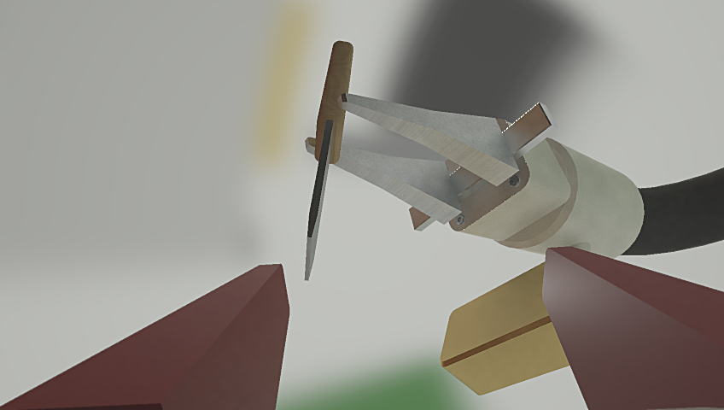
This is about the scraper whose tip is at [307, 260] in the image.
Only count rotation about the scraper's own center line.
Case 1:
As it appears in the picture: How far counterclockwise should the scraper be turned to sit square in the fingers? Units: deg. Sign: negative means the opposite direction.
-27
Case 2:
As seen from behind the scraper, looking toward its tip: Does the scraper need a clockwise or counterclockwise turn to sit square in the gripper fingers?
Counterclockwise
